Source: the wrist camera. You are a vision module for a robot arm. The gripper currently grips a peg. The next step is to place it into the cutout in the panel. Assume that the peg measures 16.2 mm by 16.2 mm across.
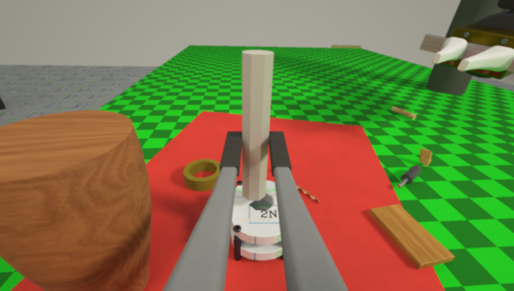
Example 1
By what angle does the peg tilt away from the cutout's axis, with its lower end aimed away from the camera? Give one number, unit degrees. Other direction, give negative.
0
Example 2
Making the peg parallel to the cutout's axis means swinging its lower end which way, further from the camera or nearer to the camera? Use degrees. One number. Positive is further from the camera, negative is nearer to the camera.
0
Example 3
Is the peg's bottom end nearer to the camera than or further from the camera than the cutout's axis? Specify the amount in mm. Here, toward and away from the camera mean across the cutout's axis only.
Nearer, 1.8 mm
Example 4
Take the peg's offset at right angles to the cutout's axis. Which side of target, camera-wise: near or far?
Near.
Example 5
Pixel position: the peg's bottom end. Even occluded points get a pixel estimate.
(253, 192)
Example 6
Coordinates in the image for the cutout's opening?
(261, 200)
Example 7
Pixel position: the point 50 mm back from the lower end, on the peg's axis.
(255, 129)
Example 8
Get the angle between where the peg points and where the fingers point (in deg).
91 deg
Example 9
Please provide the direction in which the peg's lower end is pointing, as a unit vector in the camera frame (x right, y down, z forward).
[-0.03, 0.88, 0.47]
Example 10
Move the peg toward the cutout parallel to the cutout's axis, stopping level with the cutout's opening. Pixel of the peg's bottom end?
(253, 202)
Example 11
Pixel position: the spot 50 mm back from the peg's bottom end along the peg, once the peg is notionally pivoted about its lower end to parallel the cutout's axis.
(255, 129)
